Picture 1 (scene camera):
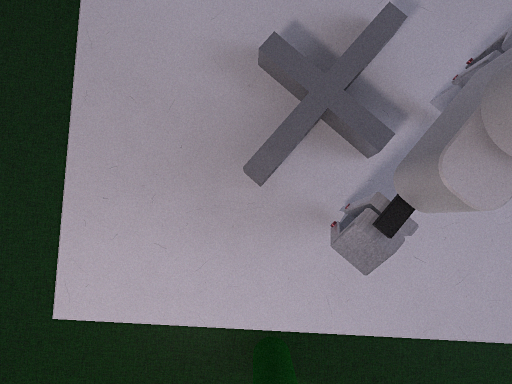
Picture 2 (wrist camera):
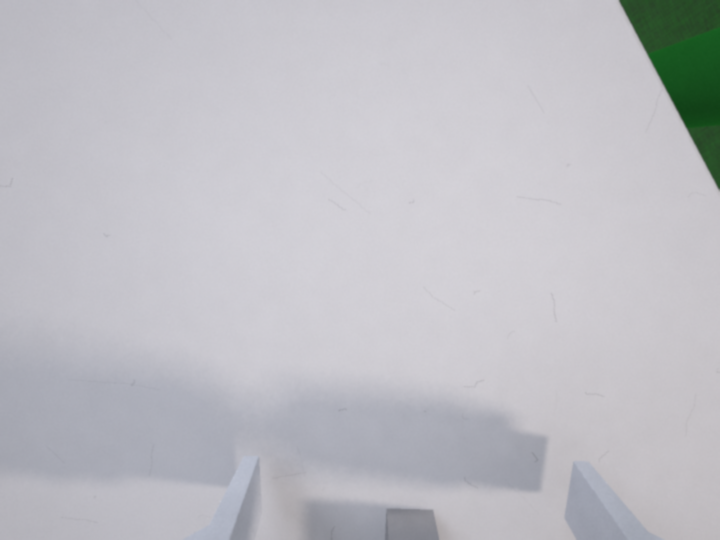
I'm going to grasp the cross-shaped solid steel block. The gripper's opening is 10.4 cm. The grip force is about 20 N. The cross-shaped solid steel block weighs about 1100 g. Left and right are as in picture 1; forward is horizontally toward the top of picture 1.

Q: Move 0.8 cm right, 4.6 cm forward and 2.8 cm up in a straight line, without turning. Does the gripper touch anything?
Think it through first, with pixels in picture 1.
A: Path of the gripper's tip: [398, 163] to [423, 91]
Height above the table: 1.1 cm to 3.9 cm
Nothing is in the way.
Answer: No
